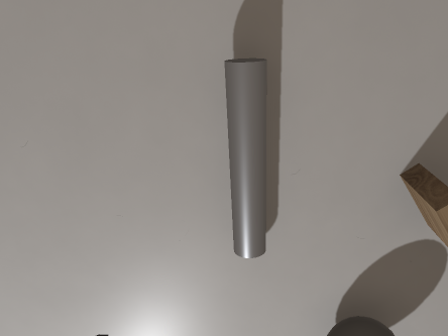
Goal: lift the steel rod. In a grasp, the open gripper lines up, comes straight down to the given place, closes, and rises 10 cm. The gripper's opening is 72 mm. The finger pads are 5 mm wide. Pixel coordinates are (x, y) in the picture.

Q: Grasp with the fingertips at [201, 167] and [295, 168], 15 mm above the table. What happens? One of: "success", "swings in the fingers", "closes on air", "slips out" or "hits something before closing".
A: success
